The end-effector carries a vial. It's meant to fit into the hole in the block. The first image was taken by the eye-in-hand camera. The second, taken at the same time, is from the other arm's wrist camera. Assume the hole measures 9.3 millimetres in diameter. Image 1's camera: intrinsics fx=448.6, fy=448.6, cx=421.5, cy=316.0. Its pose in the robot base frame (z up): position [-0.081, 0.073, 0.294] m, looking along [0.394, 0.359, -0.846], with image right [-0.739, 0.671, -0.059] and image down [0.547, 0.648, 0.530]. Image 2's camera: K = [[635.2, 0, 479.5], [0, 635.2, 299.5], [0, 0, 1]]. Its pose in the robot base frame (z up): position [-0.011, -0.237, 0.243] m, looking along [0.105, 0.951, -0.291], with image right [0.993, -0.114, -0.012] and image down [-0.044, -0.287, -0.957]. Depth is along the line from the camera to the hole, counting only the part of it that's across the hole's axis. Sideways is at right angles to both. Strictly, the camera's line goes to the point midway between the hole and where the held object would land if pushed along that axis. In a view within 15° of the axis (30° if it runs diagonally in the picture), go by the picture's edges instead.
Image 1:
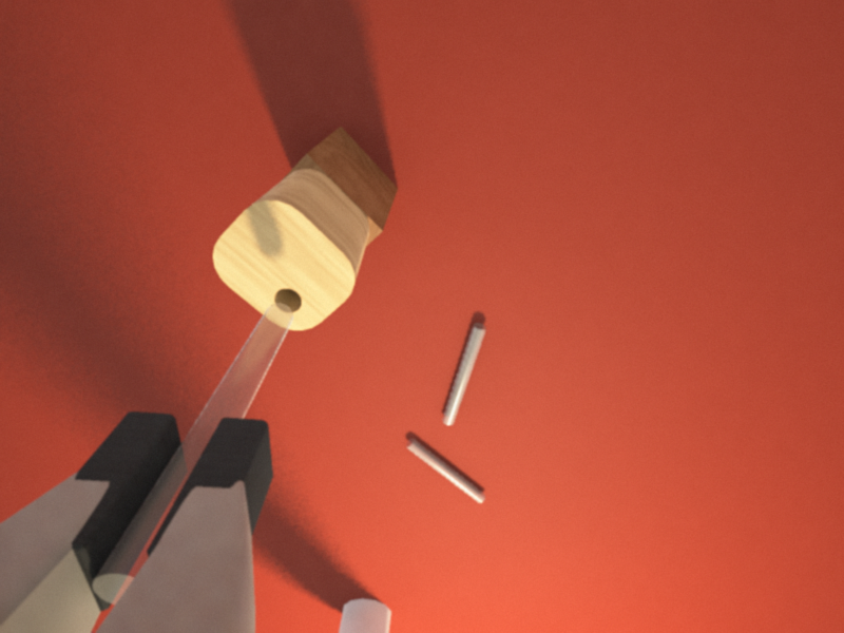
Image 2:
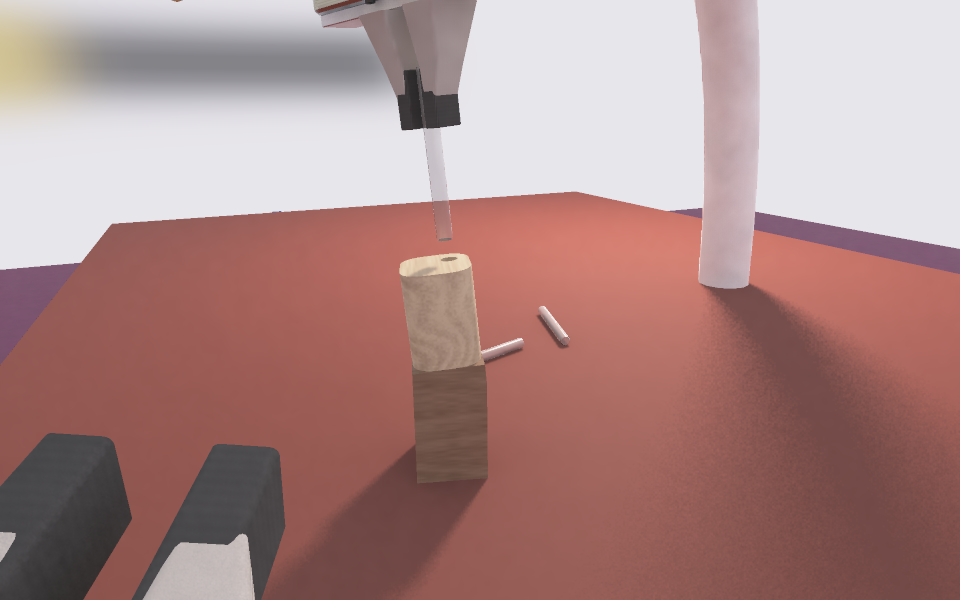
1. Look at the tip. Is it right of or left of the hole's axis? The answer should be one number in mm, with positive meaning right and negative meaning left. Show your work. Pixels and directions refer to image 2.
Tip at (445, 239), hole at (448, 259)
Gap along the axis ≈ 10.8 mm
Pushed straight in, it lands at (447, 259)
Its miss has a component of 1.6 px left
Scale that way ≈ 1.88 px/mm
Offset = 1.6 / 1.88 = 0.9 mm
Final answer: -0.9
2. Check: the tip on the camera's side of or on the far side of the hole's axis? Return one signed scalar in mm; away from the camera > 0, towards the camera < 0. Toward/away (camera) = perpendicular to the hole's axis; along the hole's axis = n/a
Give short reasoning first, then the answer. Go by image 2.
Image 2: tip at (445, 239), hole at (448, 259)
Image 1: tip at (280, 314), hole at (288, 300)
Let g be the gap along the axis, d the offset away from image 2's camera, and s the offset to the right in image 2
s ≈ -0.8 mm
In image 2 it looks 10.5 mm out along the axis: 0.97 g + 0.23 d = 10.5
In image 1 it looks 0.0 mm across the axis (right is positive): 0.96 d - 0.29 s = 0.0
Solving: g = 10.9 mm, d = -0.2 mm
Final answer: -0.2
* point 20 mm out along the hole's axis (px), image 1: (271, 330)
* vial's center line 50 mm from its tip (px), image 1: (218, 422)
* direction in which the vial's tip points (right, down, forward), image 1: [-0.01, -0.48, 0.88]
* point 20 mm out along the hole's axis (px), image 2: (444, 222)
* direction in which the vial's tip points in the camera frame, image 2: [0.10, 0.95, 0.30]
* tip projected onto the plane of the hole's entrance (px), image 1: (289, 298)
